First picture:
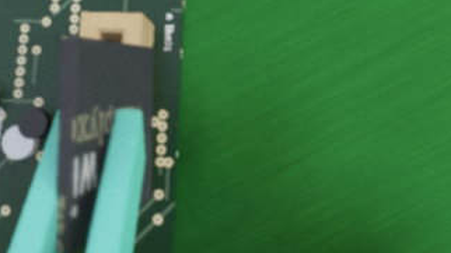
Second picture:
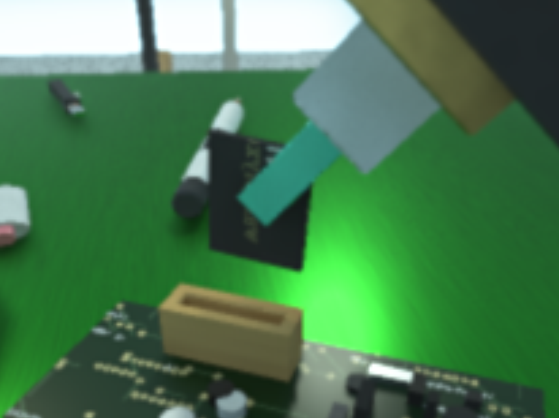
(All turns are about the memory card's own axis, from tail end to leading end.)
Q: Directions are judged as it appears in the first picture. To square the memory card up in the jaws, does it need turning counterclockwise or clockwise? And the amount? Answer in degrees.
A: 0°

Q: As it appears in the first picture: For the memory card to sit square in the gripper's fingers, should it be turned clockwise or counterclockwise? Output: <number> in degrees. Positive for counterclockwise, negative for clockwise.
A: 0
